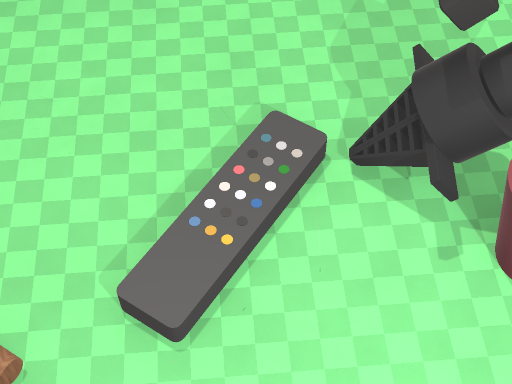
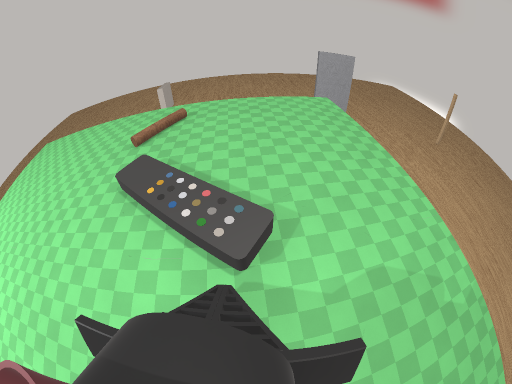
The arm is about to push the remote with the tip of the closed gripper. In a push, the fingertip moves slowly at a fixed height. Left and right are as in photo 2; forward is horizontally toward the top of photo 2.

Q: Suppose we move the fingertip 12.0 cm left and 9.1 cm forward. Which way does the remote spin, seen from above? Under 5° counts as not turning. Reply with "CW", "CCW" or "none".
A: none
